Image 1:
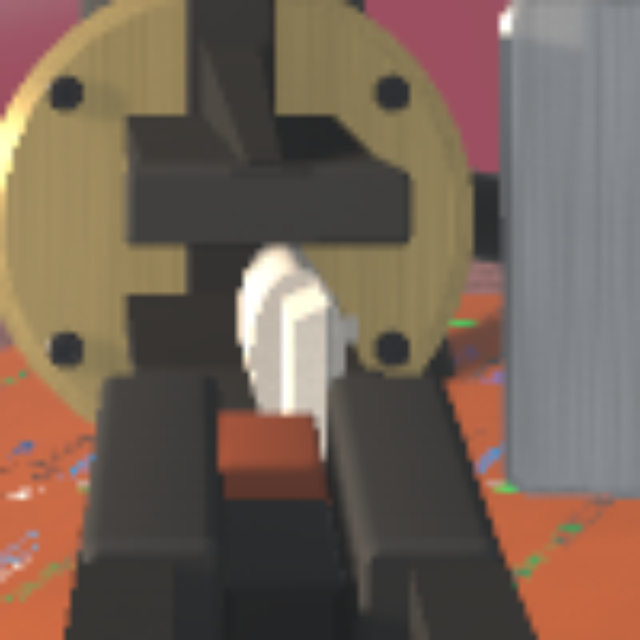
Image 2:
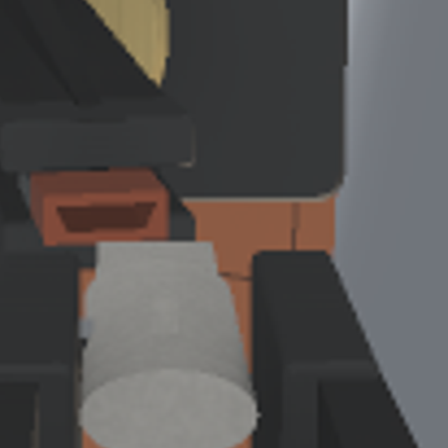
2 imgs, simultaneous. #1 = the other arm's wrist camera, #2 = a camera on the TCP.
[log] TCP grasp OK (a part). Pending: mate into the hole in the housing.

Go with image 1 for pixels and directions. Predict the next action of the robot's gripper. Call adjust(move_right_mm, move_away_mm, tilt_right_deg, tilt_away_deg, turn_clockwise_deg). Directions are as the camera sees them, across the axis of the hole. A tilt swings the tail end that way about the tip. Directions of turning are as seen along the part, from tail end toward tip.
adjust(-3.9, -0.2, 2, -9, 0)
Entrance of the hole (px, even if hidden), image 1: x=266, y=531
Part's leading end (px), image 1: x=309, y=382
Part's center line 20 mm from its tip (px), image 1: x=294, y=347
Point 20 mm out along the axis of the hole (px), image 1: x=257, y=426
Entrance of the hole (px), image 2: x=106, y=217
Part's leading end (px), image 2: x=154, y=254
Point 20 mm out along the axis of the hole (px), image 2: x=136, y=266
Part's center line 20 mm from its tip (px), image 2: x=160, y=321
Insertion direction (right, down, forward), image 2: [-0.18, -0.15, 0.97]
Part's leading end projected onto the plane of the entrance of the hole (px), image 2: x=108, y=185
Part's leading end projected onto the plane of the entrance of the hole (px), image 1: x=331, y=527
